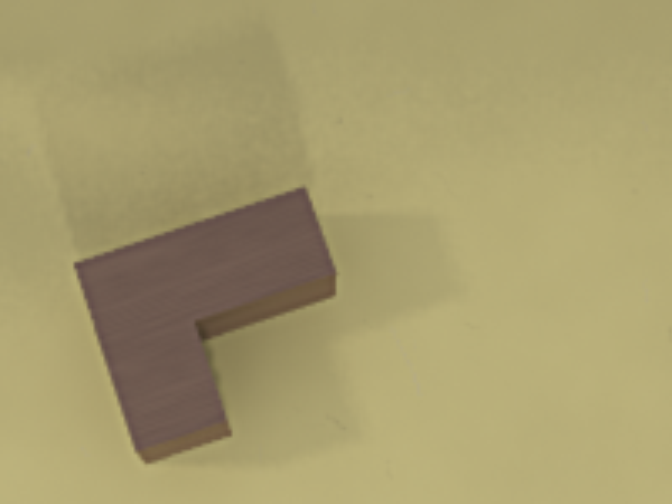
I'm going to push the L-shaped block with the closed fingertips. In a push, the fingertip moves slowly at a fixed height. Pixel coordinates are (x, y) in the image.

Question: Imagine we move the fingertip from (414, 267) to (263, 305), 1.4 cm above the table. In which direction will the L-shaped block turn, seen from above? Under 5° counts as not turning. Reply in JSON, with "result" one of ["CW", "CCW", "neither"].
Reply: {"result": "neither"}
